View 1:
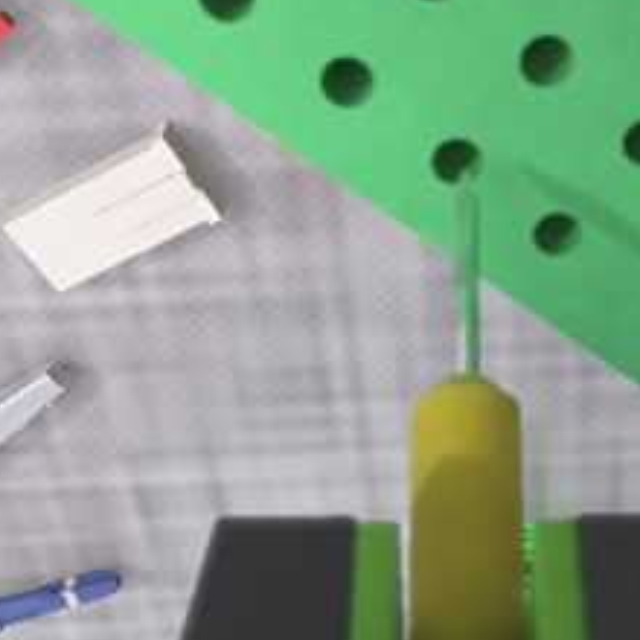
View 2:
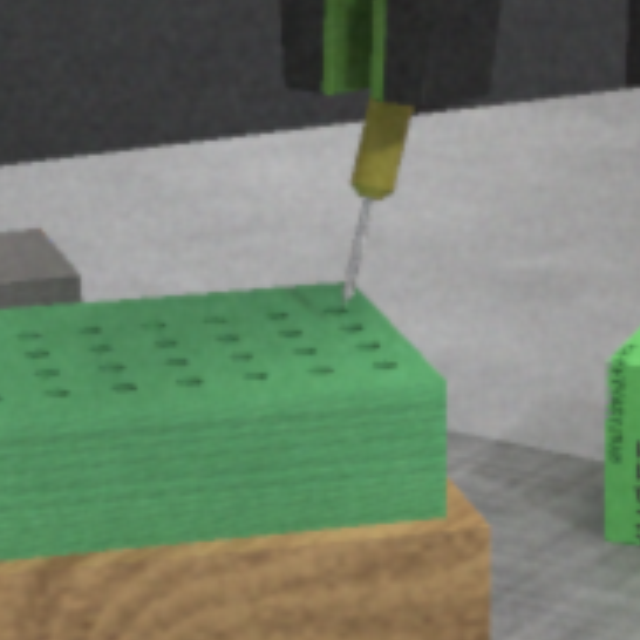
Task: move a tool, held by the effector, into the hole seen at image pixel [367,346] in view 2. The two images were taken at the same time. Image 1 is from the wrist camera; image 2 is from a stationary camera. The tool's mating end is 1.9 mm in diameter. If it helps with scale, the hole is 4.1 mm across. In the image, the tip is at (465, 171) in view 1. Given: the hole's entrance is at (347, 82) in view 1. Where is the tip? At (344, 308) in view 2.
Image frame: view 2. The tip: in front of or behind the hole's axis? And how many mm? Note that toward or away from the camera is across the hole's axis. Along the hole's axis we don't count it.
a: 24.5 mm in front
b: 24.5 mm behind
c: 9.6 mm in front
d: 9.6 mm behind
d

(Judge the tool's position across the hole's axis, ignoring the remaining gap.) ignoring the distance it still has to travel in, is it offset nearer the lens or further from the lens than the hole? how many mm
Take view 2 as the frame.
further from the lens, 9.6 mm

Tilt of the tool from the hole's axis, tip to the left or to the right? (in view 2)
Left

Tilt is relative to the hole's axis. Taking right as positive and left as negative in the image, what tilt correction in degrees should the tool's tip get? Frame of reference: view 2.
14°

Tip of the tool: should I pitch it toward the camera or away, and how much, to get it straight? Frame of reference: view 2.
Away, 18°

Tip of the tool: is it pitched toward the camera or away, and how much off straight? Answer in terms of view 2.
Toward, 18°
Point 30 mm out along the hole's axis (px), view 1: (320, 315)
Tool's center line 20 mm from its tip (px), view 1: (466, 404)
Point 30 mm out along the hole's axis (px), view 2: (366, 166)
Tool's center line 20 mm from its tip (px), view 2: (371, 190)
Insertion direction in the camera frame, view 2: [0.02, 0.97, 0.25]
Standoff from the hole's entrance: 3.6 mm
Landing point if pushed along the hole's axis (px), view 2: (344, 329)
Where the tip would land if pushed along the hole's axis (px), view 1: (464, 148)
